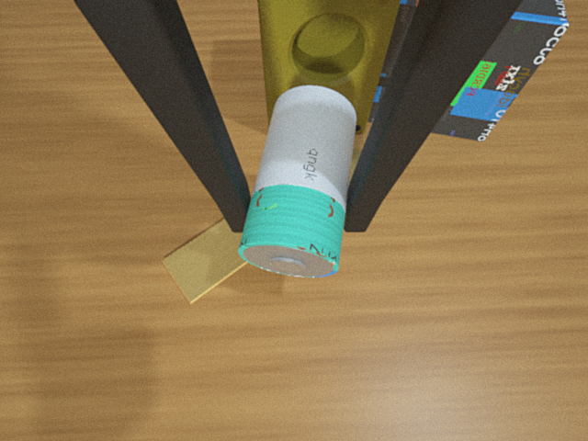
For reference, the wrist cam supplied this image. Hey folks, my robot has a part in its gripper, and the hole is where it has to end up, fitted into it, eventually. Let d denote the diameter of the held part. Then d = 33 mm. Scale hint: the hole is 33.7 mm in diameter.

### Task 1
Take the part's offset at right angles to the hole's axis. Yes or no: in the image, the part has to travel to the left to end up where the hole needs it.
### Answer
No
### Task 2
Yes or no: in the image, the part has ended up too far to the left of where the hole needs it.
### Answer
Yes
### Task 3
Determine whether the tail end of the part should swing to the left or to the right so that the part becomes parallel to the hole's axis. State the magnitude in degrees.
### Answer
12 deg right
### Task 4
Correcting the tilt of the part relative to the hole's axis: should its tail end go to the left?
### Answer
No
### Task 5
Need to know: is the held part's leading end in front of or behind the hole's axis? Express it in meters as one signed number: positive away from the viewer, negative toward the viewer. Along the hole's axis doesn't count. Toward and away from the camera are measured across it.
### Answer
-0.0030
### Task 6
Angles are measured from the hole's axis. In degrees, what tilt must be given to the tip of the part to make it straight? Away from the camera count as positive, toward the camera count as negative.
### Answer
+2°
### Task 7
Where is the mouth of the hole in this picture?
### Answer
[328, 54]
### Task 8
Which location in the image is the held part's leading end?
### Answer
[314, 117]
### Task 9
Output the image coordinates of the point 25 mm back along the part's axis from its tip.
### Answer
[304, 169]
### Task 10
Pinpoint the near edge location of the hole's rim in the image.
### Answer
[325, 18]
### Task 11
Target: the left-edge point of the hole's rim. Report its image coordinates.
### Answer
[292, 60]
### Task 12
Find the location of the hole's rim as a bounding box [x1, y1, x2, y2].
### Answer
[292, 17, 365, 84]
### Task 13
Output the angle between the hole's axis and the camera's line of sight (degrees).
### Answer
36
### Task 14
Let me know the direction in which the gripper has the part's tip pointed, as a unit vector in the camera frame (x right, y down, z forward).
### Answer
[0.17, -0.90, 0.40]
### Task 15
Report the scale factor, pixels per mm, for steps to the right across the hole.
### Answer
2.2
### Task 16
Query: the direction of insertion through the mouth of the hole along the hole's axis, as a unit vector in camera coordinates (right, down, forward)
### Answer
[-0.03, -0.88, 0.47]
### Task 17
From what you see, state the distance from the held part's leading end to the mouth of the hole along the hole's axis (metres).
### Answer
0.0407
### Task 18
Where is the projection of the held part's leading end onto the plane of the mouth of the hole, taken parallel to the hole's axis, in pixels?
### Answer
[309, 51]
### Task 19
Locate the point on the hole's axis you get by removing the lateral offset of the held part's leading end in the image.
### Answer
[336, 119]
